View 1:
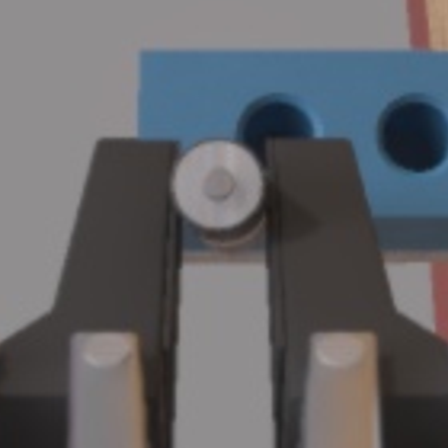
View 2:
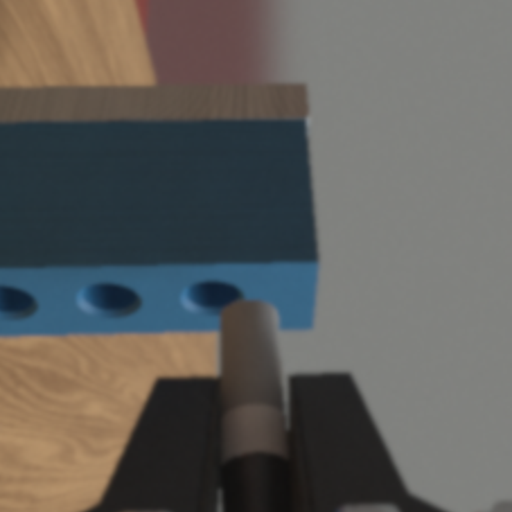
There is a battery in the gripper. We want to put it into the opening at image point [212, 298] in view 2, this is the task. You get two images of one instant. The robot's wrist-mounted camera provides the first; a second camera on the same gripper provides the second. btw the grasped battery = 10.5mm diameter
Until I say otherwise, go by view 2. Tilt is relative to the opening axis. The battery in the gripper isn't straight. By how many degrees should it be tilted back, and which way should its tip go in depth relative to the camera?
5°, tip toward the camera
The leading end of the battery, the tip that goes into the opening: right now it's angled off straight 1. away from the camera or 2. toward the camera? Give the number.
1
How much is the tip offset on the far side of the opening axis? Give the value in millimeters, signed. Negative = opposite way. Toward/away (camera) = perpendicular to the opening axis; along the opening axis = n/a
-14.5
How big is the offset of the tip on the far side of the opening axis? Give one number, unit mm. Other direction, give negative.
-14.5
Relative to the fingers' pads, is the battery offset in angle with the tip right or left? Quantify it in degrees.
2° left
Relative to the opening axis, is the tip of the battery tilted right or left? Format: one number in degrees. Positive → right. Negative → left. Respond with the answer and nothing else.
-2
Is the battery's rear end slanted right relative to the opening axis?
Yes
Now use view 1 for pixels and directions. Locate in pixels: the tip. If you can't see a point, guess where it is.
[230, 216]
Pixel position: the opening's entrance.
[279, 135]
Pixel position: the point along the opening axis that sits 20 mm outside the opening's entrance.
[285, 103]
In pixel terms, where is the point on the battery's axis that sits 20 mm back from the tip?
[225, 203]
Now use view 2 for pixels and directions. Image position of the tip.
[248, 315]
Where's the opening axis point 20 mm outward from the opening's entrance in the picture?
[209, 396]
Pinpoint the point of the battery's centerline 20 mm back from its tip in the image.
[253, 425]
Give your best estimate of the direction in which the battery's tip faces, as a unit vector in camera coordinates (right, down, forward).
[-0.07, -0.59, 0.80]
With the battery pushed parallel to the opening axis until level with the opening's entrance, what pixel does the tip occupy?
[248, 258]
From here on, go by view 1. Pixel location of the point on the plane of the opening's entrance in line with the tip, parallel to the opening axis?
[229, 229]
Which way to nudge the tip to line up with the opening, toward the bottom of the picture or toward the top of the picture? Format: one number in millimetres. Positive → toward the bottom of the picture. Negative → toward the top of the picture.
-14.2
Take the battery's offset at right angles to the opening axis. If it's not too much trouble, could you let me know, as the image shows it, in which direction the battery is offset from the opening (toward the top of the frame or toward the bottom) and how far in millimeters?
Toward the bottom of the frame, 14.2 mm
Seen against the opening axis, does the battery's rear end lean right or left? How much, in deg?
2° left
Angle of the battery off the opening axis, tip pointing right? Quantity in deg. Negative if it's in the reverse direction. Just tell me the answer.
2
